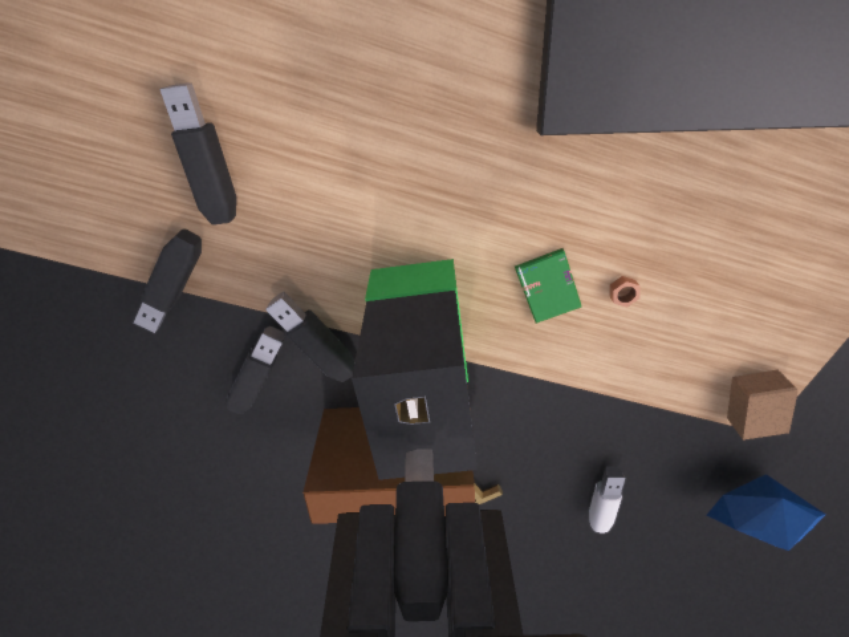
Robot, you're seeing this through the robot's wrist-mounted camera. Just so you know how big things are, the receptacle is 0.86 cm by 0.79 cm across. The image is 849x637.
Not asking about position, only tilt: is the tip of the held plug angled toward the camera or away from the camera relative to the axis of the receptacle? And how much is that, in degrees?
0°
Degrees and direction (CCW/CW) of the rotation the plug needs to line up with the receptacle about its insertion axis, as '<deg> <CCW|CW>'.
8 CCW
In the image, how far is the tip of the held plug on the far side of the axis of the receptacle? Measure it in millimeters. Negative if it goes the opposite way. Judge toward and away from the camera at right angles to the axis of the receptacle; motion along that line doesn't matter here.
12.0
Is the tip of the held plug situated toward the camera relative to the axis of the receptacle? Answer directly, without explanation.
no
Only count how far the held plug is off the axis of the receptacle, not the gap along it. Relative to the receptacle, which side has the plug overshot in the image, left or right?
Right
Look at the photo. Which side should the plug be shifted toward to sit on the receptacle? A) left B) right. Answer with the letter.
A
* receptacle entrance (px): (412, 411)
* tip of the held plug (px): (419, 459)
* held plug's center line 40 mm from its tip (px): (421, 602)
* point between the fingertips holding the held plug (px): (420, 531)
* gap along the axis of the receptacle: 6.0 mm
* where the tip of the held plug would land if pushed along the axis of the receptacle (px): (419, 443)
